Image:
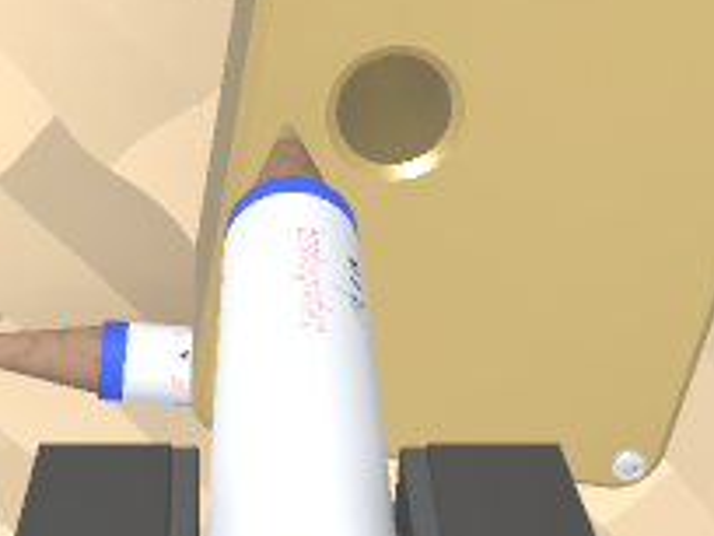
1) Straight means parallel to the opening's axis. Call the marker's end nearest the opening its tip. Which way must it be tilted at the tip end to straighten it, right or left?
left
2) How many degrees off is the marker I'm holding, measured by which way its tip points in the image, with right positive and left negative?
2.1°
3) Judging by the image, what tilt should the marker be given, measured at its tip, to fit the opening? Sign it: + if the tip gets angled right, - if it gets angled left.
-2.1°
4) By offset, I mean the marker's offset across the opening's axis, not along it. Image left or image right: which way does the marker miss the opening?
Image left
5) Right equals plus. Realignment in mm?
12.8 mm
